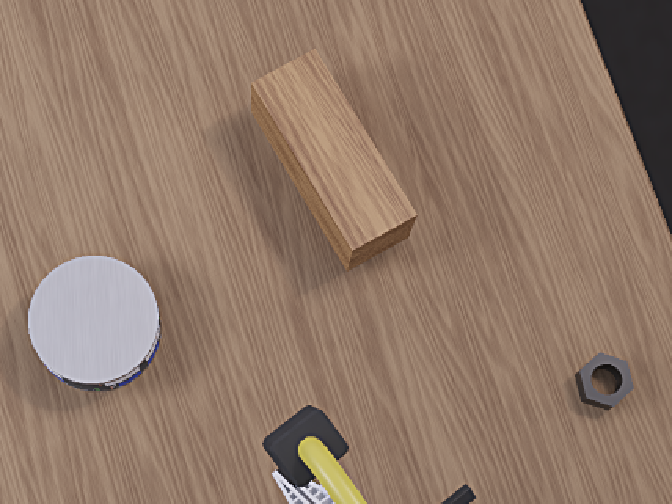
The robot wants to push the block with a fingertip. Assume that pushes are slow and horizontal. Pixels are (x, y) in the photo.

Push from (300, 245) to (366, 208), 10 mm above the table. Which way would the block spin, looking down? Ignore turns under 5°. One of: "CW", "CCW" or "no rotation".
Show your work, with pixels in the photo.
In the photo, it goes mostly right.
The center of mass is at (331, 161). Projected to the push's height, it's at (329, 169).
The push's line passes below the center of mass.
Pushing right, below the center of mass, turns it counterclockwise.
Answer: CCW
